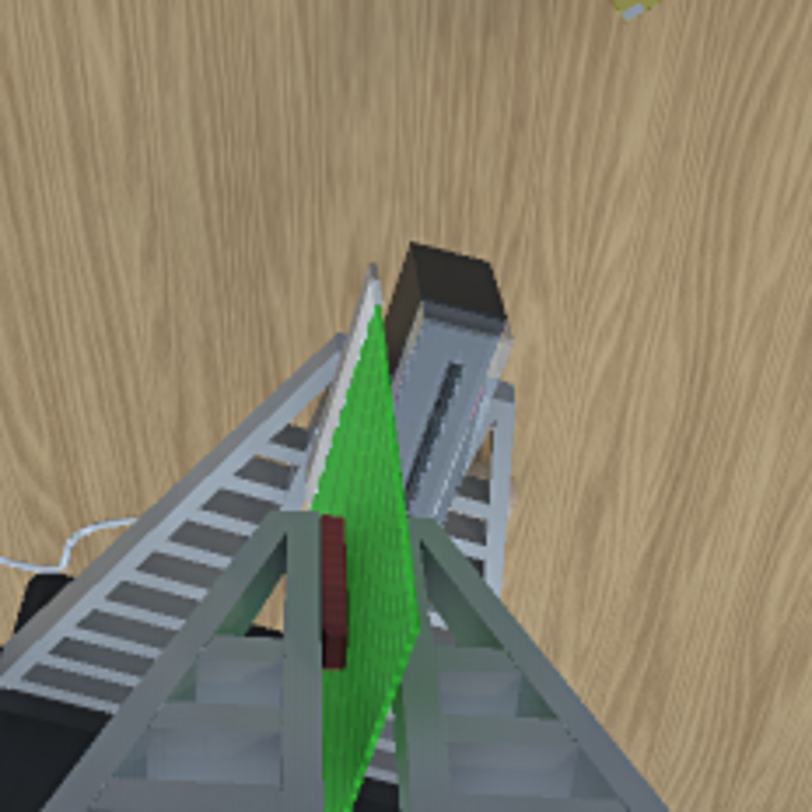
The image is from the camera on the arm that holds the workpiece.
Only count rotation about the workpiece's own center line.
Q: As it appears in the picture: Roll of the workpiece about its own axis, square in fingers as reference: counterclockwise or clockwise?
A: clockwise

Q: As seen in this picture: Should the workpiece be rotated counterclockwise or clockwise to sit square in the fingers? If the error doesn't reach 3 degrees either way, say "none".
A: counterclockwise

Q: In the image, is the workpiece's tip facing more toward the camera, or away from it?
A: away

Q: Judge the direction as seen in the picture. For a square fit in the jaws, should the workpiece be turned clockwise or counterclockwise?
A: counterclockwise

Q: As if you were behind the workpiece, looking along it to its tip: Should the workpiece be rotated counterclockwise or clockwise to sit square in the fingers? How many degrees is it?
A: counterclockwise, 11.7 degrees
